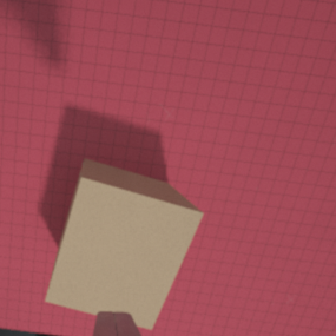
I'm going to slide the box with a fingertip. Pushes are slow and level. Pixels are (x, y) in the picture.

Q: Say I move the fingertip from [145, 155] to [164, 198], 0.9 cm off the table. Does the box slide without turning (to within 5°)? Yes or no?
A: No
